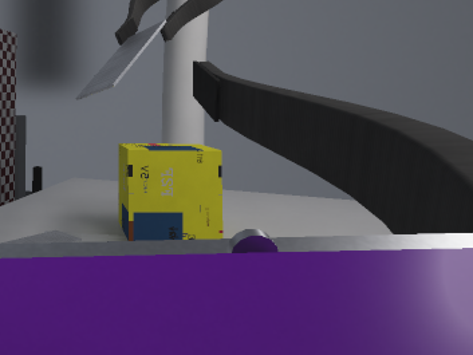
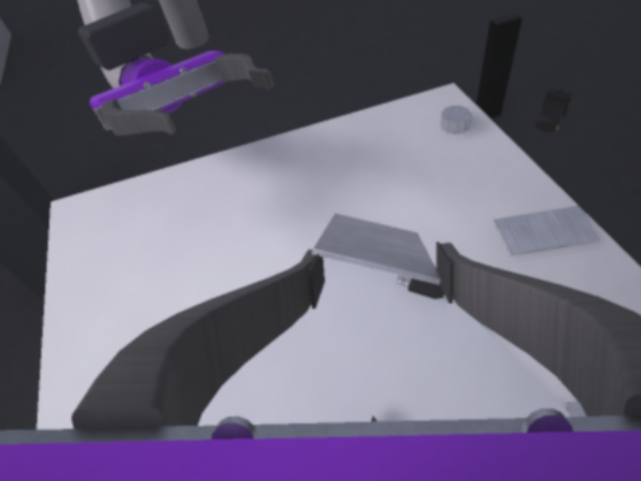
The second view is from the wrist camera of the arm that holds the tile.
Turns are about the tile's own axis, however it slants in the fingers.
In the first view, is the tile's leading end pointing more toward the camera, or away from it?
Toward
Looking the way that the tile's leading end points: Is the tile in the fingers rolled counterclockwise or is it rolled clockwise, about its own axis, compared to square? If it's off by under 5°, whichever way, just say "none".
Clockwise
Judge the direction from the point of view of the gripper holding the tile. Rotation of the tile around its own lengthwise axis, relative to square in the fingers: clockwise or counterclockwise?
Clockwise
